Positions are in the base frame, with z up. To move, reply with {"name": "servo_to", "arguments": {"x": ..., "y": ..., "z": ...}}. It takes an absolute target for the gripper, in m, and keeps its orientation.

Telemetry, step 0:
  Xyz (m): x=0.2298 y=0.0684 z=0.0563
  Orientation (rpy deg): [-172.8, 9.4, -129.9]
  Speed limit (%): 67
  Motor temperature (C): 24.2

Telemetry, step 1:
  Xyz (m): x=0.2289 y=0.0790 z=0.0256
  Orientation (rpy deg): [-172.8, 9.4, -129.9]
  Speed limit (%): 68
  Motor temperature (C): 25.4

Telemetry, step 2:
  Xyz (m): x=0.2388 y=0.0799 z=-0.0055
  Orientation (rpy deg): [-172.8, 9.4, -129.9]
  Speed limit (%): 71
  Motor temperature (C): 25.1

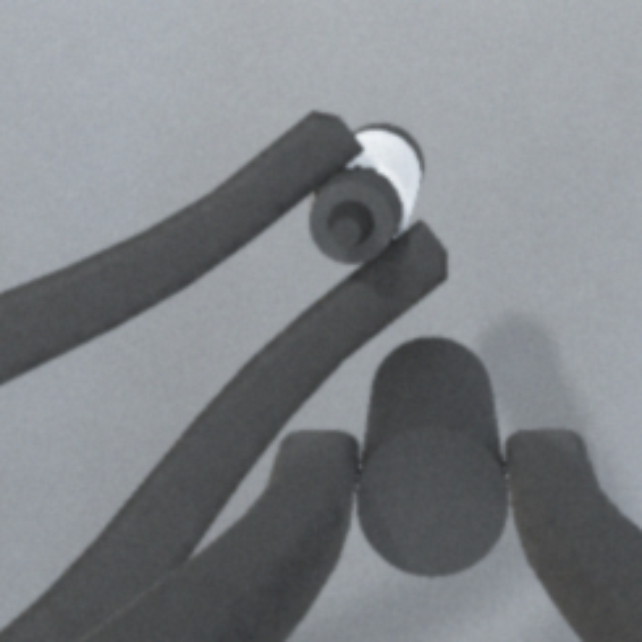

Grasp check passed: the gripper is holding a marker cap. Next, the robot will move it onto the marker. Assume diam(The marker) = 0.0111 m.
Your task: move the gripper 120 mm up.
{"name": "servo_to", "arguments": {"x": 0.2388, "y": 0.0799, "z": 0.1145}}
